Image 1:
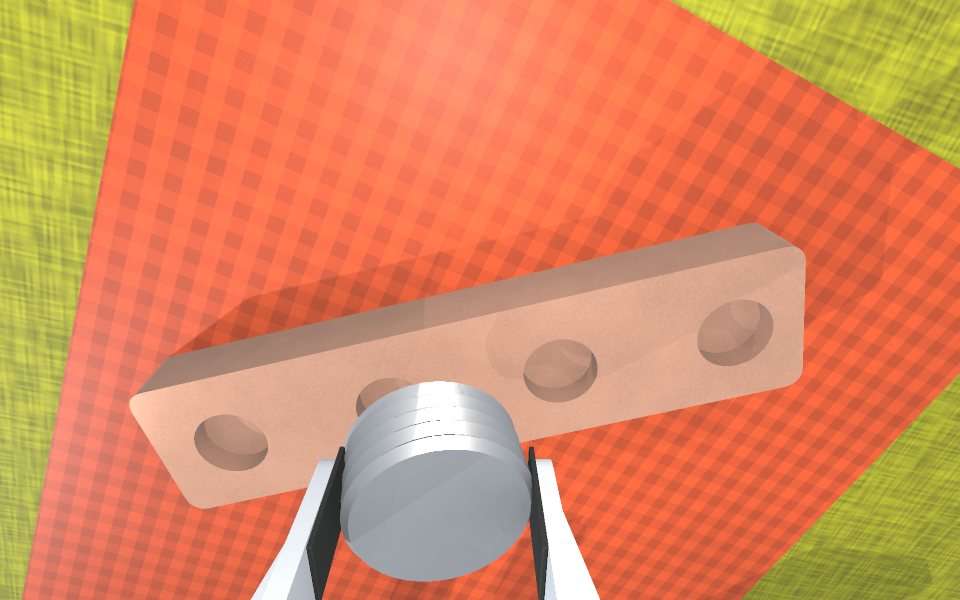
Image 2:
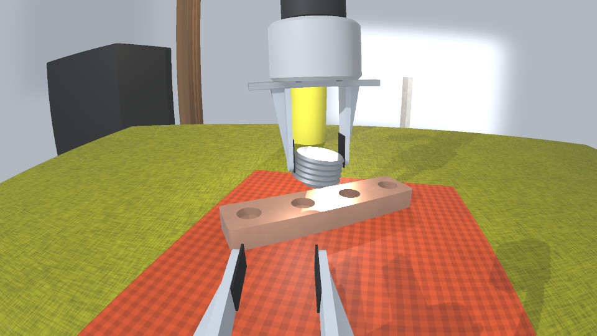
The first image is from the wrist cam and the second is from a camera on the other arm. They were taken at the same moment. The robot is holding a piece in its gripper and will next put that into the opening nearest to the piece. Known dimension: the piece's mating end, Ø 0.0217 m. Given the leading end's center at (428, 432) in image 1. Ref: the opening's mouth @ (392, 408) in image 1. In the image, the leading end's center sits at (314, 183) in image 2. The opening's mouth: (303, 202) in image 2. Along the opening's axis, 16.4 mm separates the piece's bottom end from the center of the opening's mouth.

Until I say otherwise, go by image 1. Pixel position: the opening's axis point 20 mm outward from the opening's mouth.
(385, 454)
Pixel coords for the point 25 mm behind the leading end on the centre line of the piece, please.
(439, 505)
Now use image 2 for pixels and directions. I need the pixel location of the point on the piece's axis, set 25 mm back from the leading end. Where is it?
(319, 158)
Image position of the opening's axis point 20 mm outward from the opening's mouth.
(303, 182)
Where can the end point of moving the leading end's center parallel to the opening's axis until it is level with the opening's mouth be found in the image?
(314, 200)
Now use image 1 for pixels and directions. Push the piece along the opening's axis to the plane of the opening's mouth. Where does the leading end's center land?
(431, 396)
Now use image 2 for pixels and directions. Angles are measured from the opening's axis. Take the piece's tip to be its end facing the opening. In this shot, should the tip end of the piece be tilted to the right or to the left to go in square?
It should be tilted to the right.
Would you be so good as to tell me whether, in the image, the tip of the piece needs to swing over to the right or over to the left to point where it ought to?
It needs to swing 8° over to the right.
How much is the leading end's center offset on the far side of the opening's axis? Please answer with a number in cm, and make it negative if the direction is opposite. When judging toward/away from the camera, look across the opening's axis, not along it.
0.66
